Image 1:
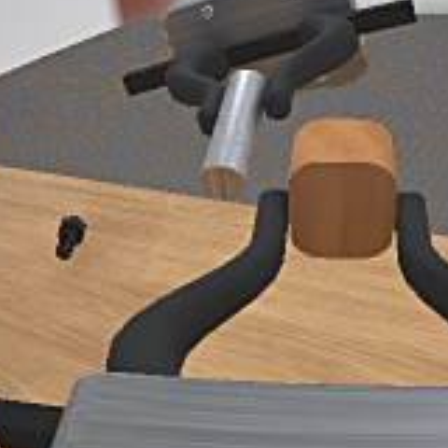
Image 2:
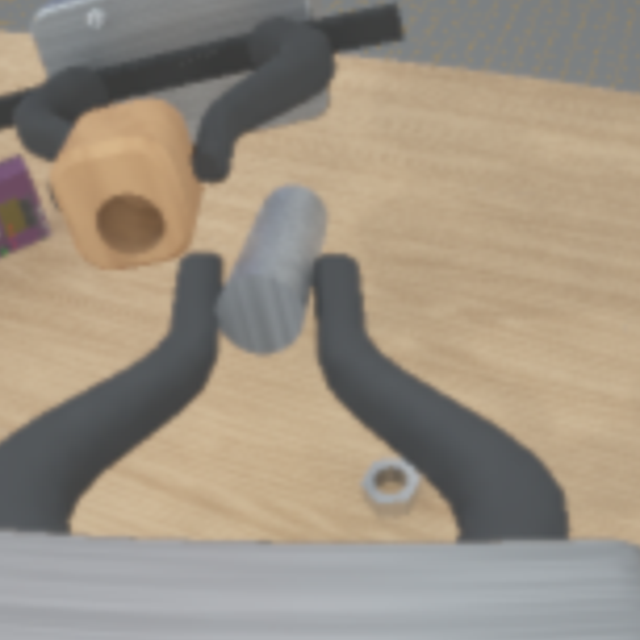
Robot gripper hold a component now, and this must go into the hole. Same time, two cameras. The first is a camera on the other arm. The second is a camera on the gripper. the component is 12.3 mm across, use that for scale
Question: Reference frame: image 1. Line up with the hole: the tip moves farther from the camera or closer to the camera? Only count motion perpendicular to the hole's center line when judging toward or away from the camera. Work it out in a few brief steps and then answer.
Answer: Image 1: tip at (222, 183), hole at (338, 173)
Image 2: tip at (293, 217), hole at (130, 224)
Let g be the gap along the axis, d the offset away from image 1's camera, and s the offset to the right in image 1
s ≈ -28.4 mm
In image 1 it looks -3.1 mm out along the axis: 0.56 g - 0.82 d - 0.13 s = -3.1
In image 2 it looks -10.7 mm out along the axis: 0.52 g + 0.61 d + 0.6 s = -10.7
Solving: g = 1.4 mm, d = 9.2 mm
=> Closer

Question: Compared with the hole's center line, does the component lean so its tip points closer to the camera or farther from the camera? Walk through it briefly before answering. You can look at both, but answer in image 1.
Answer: Tip at (222, 183)
30 mm back along its center line: (242, 109)
If it were straight, that would be at (239, 124)
The difference has a component of 17.1 px closer to the camera
At about 2.96 px/mm, that's 17.1 / 2.96 = 5.8 mm
Its tail end leans asin(5.8 / 30) = 11° that way, so its tip points farther from the camera
=> Farther

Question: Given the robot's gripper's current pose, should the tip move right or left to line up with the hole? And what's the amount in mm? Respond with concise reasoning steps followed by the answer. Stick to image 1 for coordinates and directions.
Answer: Tip at (222, 183), hole at (338, 173)
Gap along the axis ≈ 1.3 mm
Pushed straight in, it lands at (221, 186)
Its miss has a component of 114.0 px left
Scale that way ≈ 4.01 px/mm
Offset = 114.0 / 4.01 = 28.4 mm
=> 28.4 mm right
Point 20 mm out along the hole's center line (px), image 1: (339, 132)
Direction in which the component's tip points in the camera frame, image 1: [-0.12, 0.75, -0.65]
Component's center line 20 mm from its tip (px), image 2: (279, 259)
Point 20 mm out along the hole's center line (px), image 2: (109, 284)
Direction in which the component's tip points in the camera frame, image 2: [0.20, -0.41, 0.89]
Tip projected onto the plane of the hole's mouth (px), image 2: (294, 214)
